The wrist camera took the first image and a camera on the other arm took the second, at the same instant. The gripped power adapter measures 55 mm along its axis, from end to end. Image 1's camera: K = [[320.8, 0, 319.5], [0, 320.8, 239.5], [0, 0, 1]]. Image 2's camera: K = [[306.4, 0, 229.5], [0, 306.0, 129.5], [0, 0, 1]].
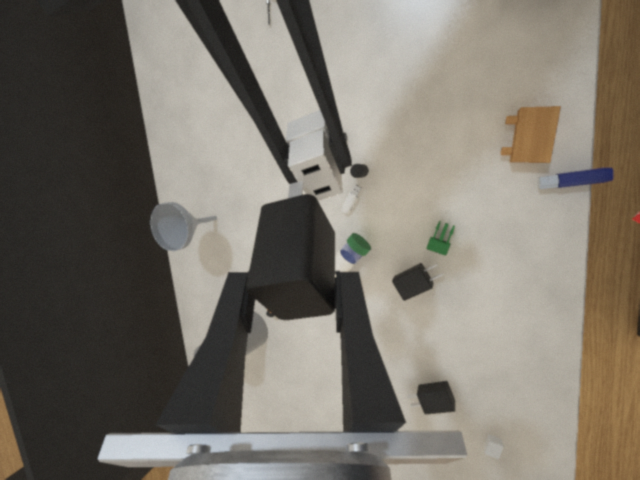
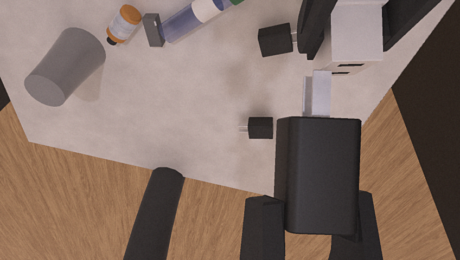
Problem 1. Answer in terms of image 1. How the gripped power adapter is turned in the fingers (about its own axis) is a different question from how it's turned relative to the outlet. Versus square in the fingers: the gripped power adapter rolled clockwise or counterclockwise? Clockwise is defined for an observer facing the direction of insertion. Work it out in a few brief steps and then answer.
Across its leading end, its midline runs from (296, 194) to (308, 191)
Square in the fingers, that would run from (295, 192) to (309, 193)
So it's rolled about 21° counterclockwise
Answer: counterclockwise

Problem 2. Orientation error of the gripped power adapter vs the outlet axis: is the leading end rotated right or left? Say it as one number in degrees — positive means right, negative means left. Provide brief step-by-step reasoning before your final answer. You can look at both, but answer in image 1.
Leading end at (302, 192)
50 mm back along its center line: (293, 290)
If it were straight, that would be at (298, 287)
The difference has a component of 5.5 px left
At about 2.75 px/mm, that's 5.5 / 2.75 = 2.0 mm
Its rear end leans asin(2.0 / 50) = 2° that way, so its leading end points right
Answer: 2

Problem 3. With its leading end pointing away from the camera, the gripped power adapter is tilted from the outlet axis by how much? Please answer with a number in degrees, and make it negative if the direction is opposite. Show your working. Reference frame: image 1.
If it were straight, the gripped power adapter would be seen about 42° from end-on
It's seen about 45° from end-on
Its rear end leans 45 - 42 = 3° away from the camera, so its leading end points toward the camera
Answer: -3

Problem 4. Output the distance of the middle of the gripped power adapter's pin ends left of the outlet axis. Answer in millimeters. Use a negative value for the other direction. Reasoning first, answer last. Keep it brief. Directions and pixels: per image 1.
Leading end at (302, 192), outlet at (316, 180)
Gap along the axis ≈ 0.5 mm
Pushed straight in, it lands at (302, 192)
Its miss has a component of 14.3 px left
Scale that way ≈ 2.21 px/mm
Offset = 14.3 / 2.21 = 6.5 mm
Answer: 6.5

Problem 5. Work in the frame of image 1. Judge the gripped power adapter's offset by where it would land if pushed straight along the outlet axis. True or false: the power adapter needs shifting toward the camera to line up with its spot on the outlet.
True

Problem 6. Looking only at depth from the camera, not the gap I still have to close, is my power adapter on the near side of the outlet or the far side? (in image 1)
It's on the far side.
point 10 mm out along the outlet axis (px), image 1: (316, 195)
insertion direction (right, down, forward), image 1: [-0.01, -0.77, 0.63]
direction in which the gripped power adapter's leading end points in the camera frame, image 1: [0.03, -0.80, 0.60]
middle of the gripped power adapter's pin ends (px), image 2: (316, 73)
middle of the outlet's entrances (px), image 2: (344, 69)
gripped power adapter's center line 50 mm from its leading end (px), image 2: (311, 208)
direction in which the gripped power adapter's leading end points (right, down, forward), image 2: [0.04, -1.00, 0.00]
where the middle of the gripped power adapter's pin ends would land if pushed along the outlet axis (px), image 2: (316, 72)

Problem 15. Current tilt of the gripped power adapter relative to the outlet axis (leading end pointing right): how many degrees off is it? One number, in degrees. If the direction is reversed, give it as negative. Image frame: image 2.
4
